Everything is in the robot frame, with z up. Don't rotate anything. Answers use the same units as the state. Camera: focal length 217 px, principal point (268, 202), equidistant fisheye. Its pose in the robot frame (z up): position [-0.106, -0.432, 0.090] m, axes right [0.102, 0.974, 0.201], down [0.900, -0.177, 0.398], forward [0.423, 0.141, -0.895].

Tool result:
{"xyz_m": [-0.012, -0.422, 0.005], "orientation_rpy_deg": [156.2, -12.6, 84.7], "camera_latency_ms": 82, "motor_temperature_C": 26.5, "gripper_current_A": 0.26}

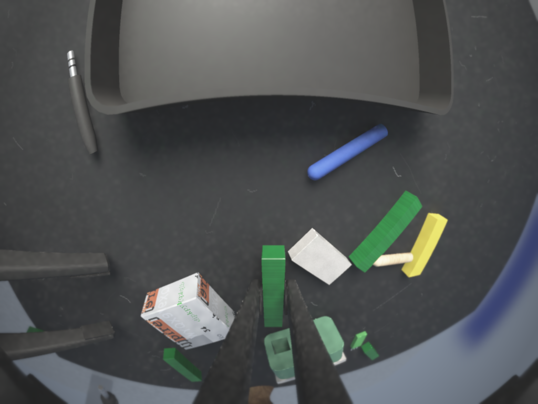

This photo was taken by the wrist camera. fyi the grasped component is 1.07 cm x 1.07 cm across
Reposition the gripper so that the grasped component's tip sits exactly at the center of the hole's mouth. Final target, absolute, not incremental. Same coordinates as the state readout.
[0.021, -0.420, 0.008]
